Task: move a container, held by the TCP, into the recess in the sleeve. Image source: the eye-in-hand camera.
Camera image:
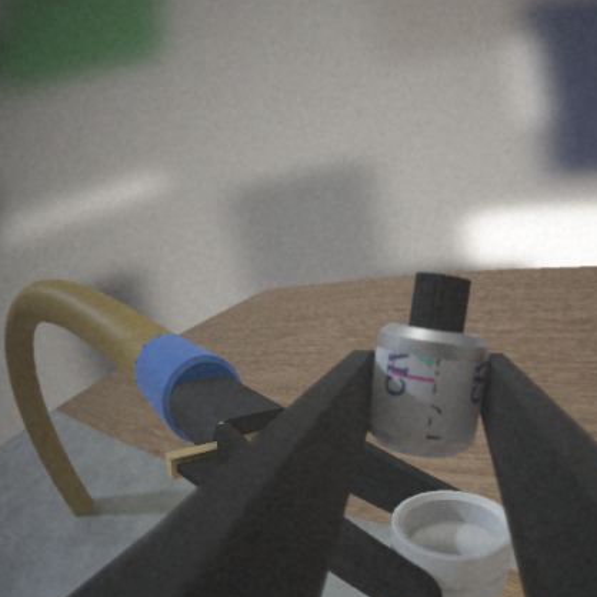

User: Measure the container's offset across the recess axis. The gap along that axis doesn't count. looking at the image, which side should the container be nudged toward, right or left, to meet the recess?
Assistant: right
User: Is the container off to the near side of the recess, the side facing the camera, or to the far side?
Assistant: near
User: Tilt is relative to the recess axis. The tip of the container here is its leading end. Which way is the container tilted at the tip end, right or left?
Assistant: Left
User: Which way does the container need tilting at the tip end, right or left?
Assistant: Right
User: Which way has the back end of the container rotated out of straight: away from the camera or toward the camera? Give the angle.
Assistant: Away from the camera, 5°
